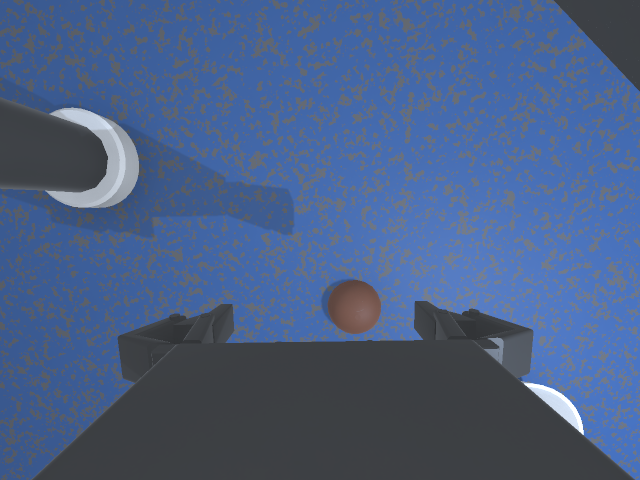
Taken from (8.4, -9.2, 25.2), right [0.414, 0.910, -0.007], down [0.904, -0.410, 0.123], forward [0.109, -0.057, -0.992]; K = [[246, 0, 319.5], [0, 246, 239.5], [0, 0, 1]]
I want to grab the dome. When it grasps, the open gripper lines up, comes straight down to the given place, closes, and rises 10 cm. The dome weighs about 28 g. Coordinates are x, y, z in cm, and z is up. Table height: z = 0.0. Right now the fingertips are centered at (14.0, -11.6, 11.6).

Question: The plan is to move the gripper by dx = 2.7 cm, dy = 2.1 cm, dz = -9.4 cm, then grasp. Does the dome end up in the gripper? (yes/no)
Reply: no

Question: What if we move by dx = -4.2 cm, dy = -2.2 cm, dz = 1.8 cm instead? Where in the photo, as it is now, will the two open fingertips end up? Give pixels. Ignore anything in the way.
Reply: (141, 277) and (353, 273)

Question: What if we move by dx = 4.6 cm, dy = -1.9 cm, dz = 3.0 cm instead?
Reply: (218, 443) and (436, 441)

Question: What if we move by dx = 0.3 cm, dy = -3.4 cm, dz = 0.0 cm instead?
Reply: (185, 344) and (363, 342)

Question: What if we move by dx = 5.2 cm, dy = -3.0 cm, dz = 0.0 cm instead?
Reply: (227, 411) and (399, 409)

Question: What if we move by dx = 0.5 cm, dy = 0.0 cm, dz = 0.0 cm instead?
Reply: (237, 324) and (417, 322)

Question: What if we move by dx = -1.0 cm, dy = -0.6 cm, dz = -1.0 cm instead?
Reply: (222, 300) and (392, 297)

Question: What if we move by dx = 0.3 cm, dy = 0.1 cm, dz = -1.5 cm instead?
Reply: (245, 310) and (409, 307)

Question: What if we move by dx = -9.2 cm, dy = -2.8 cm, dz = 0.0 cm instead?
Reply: (111, 192) and (303, 188)
